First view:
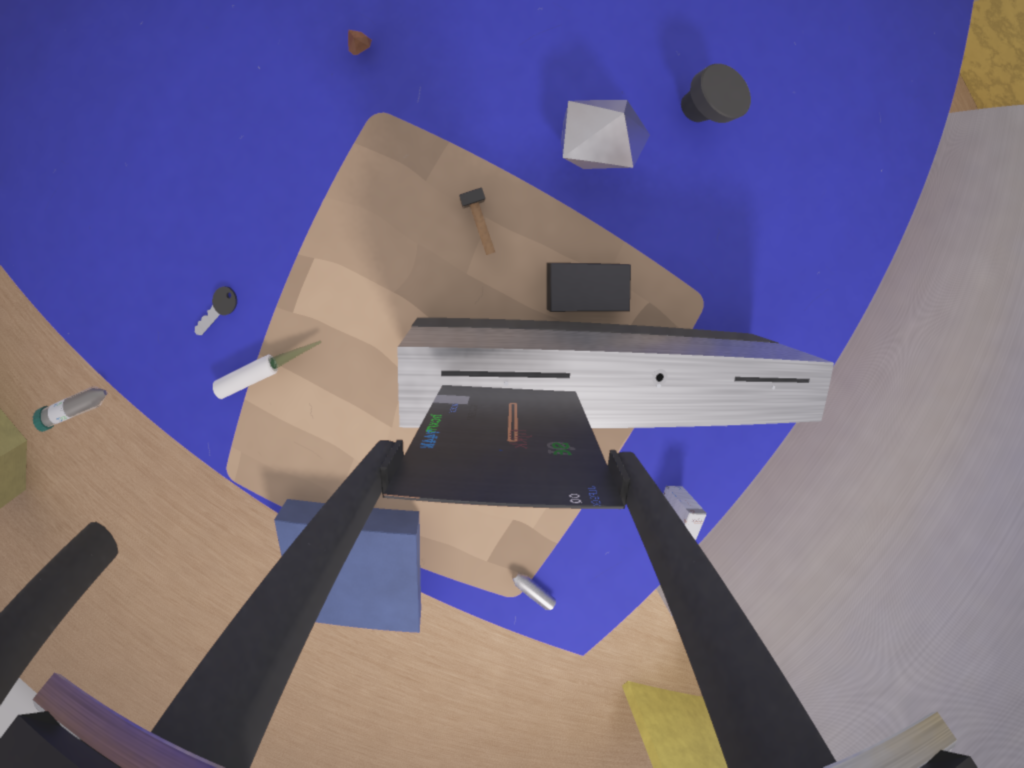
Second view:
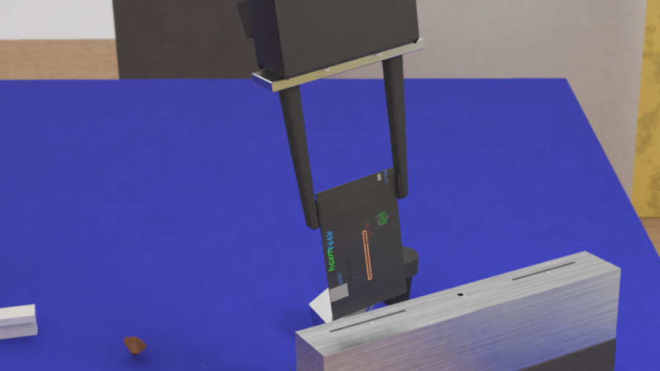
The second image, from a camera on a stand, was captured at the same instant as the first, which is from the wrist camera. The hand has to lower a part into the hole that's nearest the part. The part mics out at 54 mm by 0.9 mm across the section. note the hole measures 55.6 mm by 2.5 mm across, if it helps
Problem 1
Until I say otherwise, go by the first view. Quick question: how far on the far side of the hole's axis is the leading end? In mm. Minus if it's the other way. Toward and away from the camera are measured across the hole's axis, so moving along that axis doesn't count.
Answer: +3
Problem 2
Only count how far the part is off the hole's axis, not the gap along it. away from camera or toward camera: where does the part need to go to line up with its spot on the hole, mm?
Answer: toward camera, 3 mm
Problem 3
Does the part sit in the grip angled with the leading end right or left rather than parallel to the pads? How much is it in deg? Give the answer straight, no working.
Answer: 0 deg
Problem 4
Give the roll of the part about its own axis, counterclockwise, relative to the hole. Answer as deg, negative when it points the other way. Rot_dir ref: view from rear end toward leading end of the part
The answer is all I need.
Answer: 0
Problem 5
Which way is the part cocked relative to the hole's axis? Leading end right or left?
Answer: right
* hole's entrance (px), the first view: [506, 374]
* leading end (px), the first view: [509, 389]
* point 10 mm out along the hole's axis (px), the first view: [509, 380]
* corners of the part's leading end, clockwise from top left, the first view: [445, 384], [572, 390], [572, 393], [445, 386]
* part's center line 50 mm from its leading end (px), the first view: [506, 439]
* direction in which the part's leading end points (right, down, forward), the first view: [0.00, -0.28, 0.96]
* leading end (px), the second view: [370, 305]
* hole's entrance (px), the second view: [368, 320]
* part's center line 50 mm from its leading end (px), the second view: [361, 234]
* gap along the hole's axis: 12 mm
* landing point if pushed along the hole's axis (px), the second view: [370, 322]
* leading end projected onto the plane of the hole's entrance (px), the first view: [506, 381]
